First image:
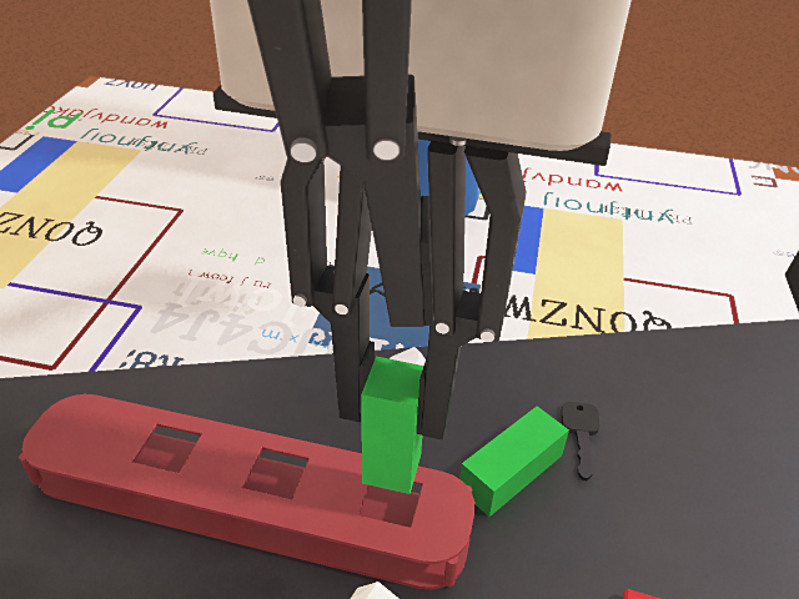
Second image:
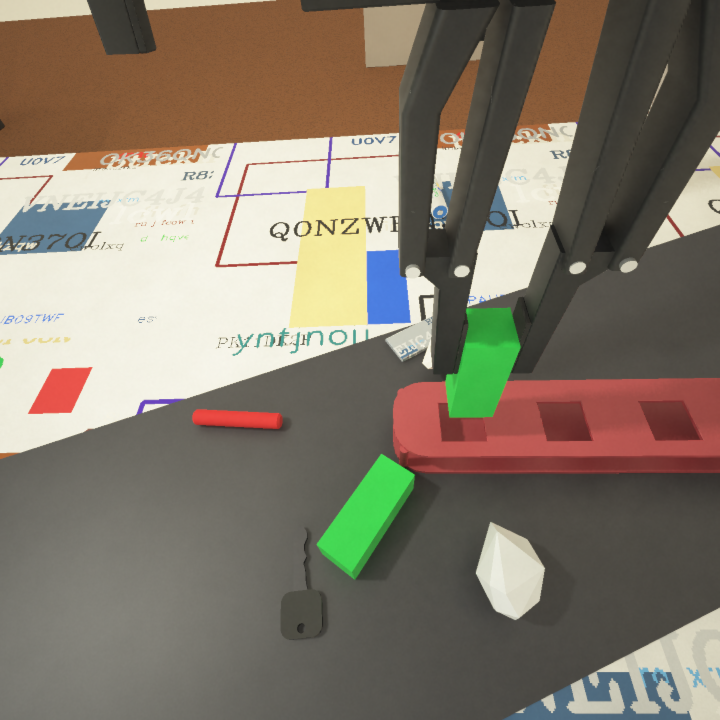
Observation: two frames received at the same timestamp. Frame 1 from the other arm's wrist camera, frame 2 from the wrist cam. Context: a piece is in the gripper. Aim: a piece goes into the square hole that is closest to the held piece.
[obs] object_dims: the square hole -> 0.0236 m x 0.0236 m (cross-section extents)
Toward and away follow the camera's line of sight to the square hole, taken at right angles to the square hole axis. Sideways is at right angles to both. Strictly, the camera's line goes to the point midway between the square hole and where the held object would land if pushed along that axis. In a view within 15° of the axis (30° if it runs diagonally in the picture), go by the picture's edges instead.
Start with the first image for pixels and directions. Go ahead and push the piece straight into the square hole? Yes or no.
Yes. It's lined up and straight, so push it straight in.
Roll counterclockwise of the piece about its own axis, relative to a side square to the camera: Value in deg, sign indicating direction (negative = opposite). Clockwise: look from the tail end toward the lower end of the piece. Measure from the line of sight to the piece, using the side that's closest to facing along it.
-13
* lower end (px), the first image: (392, 468)
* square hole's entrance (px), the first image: (391, 498)
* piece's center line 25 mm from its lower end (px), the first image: (393, 431)
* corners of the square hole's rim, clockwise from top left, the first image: (372, 471), (422, 482), (410, 527), (358, 514)
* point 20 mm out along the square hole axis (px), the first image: (392, 471)
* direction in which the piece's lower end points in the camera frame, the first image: [-0.03, 0.76, 0.65]
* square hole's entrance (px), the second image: (462, 421)
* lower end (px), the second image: (468, 399)
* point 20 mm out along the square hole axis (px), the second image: (467, 402)
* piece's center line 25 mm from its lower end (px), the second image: (476, 370)
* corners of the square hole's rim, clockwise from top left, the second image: (438, 402), (480, 402), (487, 440), (442, 441)
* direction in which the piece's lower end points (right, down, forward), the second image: [0.06, 0.59, 0.80]
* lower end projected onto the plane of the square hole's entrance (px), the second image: (461, 420)
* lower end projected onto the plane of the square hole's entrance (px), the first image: (390, 499)
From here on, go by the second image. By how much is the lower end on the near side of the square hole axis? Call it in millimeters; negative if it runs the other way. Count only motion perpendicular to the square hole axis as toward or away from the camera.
-0.4
